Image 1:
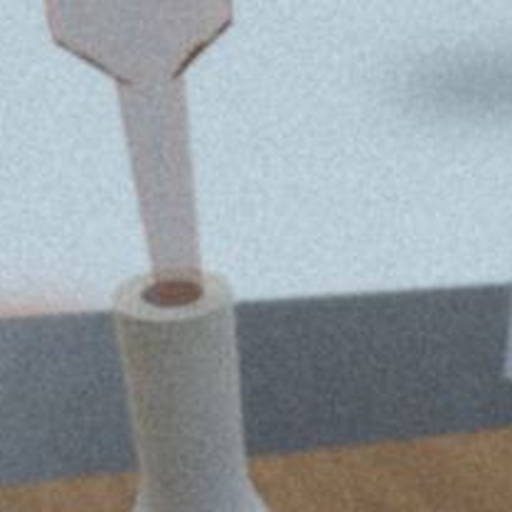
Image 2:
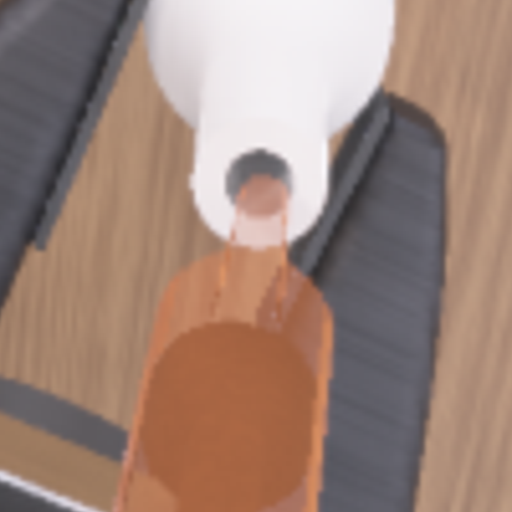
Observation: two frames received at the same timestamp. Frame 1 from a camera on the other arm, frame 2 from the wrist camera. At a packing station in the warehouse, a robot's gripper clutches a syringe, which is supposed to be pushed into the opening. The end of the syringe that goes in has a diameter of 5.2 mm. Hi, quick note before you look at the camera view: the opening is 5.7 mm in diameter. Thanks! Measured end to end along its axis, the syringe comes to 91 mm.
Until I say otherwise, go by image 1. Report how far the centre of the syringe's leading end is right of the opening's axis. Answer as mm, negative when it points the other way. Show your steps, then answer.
Tip at x=180, y=290, opening at x=172, y=293
Gap along the axis ≈ 0.6 mm
Pushed straight in, it lands at x=180, y=297
Its miss has a component of 8.1 px right
Scale that way ≈ 11.21 px/mm
Offset = 8.1 / 11.21 = 0.7 mm
=> +0.7
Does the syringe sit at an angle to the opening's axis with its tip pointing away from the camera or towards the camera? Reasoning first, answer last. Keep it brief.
If it were straight, the syringe would be seen about 66° from end-on
It's seen about 62° from end-on
Its tail end leans 66 - 62 = 4° towards the camera, so its tip points away from the camera
=> Away
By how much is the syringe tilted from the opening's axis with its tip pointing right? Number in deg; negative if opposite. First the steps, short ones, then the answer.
Tip at x=180, y=290
10 mm back along its center line: x=163, y=173
If it were straight, that would be at x=166, y=169
The difference has a component of 3.9 px left
At about 12.47 px/mm, that's 3.9 / 12.47 = 0.3 mm
Its tail end leans asin(0.3 / 10) = 2° that way, so its tip points right
=> +2
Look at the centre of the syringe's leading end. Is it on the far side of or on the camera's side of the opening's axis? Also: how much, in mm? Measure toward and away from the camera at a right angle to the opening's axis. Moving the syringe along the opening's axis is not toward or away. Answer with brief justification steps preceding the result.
Image 1: tip at x=180, y=290, opening at x=172, y=293
Image 2: tip at x=264, y=200, opening at x=259, y=183
Let g be the gap along the axis, d the offset away from image 1's camera, and s the offset to the right in image 1
s ≈ 0.7 mm
In image 1 it looks 0.1 mm out along the axis: 0.92 g + 0.4 d = 0.1
In image 2 it looks 1.2 mm out along the axis: 0.39 g - 0.89 d + 0.24 s = 1.2
Solving: g = 0.5 mm, d = -0.9 mm
=> Camera's side, 0.9 mm
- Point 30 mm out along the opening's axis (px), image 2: x=250, y=363
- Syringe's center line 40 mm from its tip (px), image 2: x=219, y=490
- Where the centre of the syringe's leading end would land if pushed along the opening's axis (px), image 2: x=264, y=197
